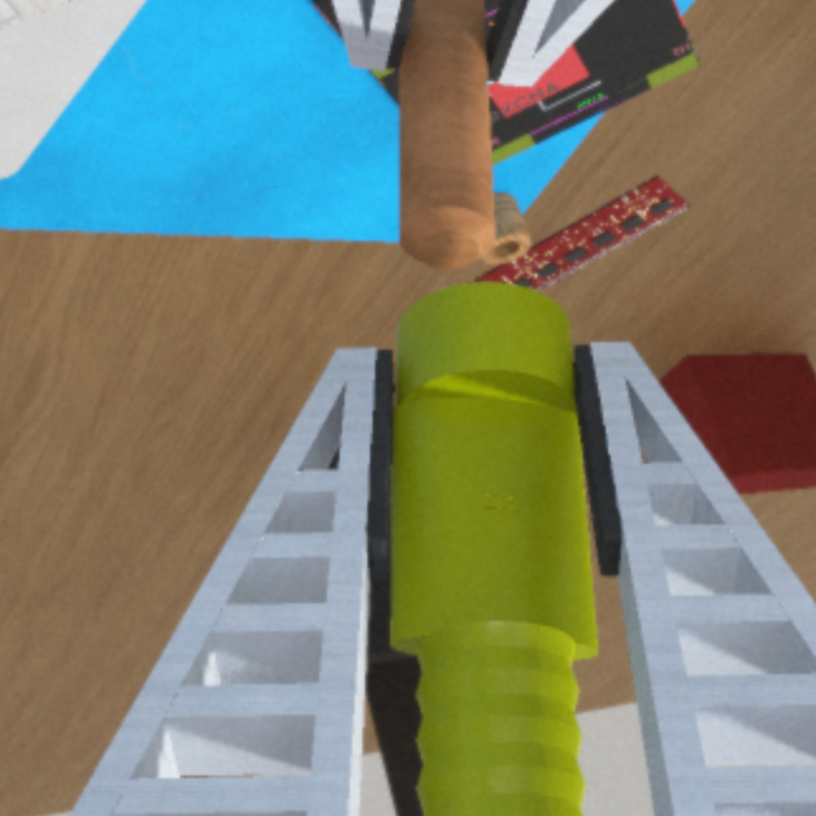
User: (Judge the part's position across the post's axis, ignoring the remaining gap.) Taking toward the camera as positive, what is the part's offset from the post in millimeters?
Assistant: -2 mm
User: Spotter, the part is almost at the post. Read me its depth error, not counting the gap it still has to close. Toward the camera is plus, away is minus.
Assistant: -2 mm
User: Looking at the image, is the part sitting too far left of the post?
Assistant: No
